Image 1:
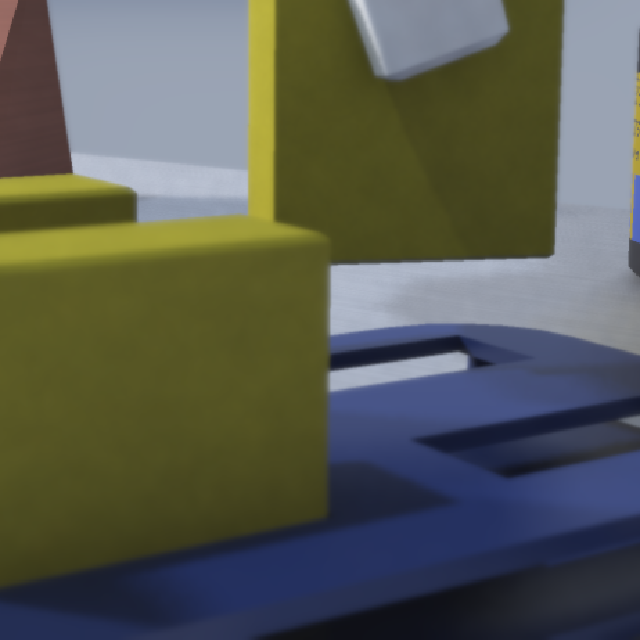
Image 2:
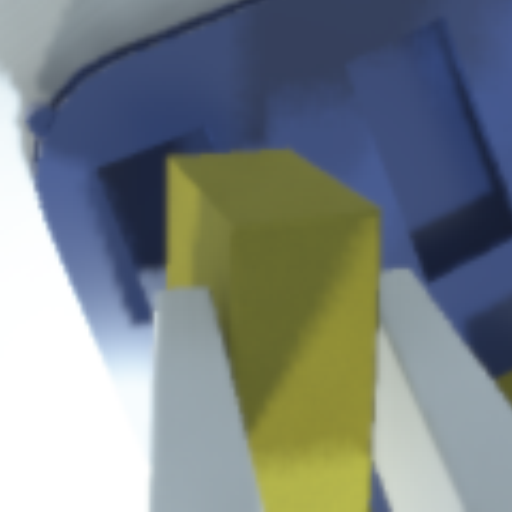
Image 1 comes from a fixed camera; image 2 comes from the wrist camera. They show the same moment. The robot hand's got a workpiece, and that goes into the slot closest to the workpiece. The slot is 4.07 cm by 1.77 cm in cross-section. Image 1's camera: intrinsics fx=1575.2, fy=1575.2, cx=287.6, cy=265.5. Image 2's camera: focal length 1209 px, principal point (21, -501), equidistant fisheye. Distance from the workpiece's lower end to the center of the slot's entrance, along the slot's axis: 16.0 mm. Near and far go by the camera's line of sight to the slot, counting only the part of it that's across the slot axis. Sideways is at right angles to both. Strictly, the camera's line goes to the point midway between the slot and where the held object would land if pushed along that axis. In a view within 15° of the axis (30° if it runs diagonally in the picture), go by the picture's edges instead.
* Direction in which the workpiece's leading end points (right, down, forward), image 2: [-0.06, 0.33, 0.94]
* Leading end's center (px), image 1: (398, 252)
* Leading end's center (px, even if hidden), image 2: (226, 285)
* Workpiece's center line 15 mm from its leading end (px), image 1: (401, 145)
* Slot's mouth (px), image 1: (386, 363)

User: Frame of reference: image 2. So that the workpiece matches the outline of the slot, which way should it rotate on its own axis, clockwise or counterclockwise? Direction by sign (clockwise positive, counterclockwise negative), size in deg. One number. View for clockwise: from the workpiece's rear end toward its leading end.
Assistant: -20

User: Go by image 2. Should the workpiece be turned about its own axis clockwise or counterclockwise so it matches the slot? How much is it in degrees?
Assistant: 20° counterclockwise

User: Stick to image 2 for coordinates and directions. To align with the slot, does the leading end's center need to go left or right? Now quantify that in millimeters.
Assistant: 1 mm left

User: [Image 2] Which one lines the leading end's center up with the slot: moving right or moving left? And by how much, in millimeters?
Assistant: 1 mm left
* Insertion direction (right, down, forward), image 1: [-0.01, 0.98, 0.18]
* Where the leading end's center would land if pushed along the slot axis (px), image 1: (396, 364)
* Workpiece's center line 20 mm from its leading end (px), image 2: (261, 329)
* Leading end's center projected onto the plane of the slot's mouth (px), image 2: (203, 255)
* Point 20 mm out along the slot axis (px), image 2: (226, 301)

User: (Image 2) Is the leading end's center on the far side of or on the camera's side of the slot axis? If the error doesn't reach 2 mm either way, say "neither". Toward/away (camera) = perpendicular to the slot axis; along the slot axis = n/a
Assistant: neither
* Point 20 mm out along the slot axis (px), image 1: (389, 223)
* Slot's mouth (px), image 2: (197, 262)
